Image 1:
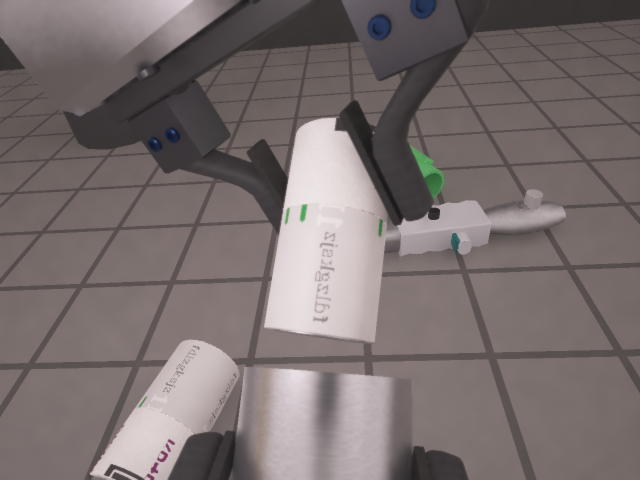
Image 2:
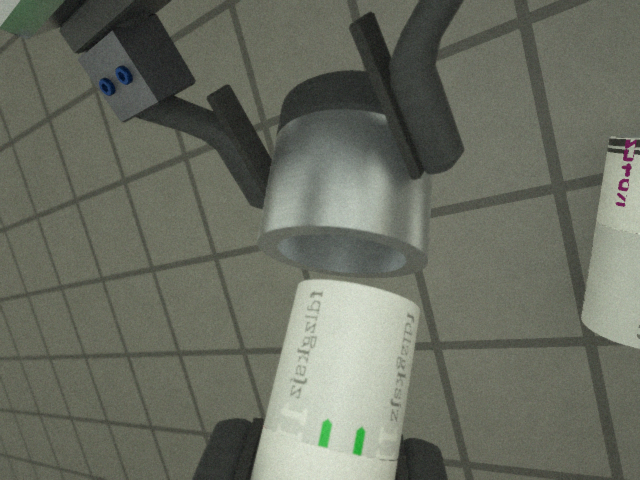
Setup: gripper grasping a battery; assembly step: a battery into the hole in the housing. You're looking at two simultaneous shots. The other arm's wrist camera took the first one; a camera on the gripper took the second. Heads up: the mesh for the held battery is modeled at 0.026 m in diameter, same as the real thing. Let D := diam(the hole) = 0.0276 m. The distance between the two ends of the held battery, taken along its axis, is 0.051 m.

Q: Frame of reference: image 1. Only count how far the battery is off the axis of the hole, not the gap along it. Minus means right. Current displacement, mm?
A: 3 mm
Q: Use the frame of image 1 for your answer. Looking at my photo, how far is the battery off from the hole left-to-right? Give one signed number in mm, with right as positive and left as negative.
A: -3 mm
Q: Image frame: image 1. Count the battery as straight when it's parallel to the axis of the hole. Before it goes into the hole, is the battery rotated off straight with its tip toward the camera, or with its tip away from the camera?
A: It's rotated with its tip away from the camera.
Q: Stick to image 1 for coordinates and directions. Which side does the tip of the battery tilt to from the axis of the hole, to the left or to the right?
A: Left
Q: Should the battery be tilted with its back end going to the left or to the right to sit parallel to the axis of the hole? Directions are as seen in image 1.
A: Left
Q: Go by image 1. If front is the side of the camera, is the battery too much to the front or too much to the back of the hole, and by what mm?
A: Too much to the back, 4 mm.
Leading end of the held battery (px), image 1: (318, 336)
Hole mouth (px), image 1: (328, 373)
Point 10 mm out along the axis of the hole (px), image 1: (331, 327)
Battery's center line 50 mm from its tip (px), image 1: (345, 142)
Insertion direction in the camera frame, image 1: [-0.07, 0.95, -0.30]
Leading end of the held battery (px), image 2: (358, 297)
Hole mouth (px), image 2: (341, 256)
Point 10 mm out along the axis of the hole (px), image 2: (335, 302)
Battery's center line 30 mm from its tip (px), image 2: (327, 449)
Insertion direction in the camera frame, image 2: [0.13, -0.94, 0.31]
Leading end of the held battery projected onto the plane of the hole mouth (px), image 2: (361, 260)
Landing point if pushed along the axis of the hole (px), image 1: (316, 372)
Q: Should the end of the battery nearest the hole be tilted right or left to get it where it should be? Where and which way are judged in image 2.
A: left
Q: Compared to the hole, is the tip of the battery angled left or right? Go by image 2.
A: Right.
